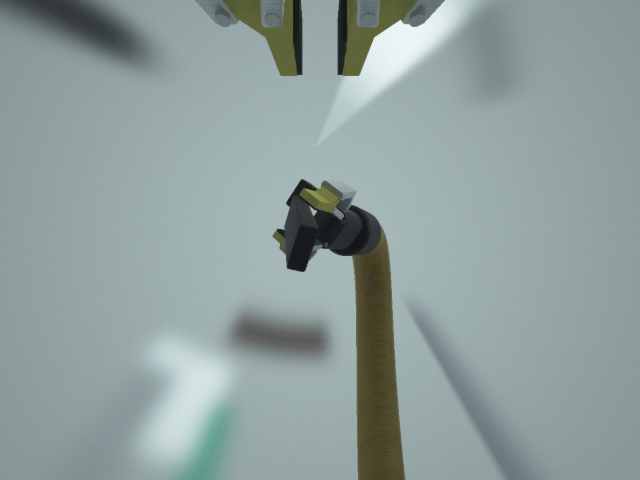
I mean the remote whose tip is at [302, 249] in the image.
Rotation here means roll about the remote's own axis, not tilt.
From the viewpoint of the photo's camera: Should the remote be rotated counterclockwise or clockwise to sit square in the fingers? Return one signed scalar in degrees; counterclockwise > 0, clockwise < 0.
-16
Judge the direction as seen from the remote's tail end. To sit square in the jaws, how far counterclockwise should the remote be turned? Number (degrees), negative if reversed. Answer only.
16
